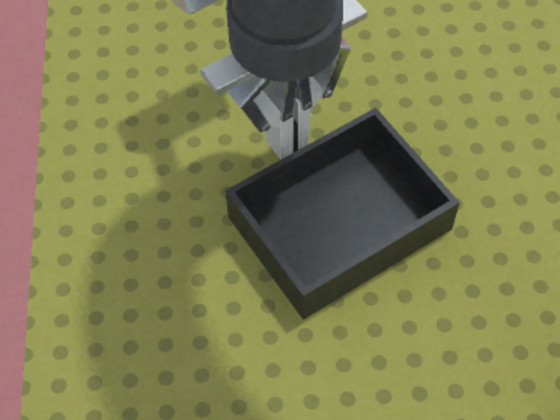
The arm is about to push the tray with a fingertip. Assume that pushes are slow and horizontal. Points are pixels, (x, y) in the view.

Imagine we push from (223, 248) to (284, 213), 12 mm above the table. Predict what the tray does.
It slides, and turns clockwise by about 5° (seen from above).
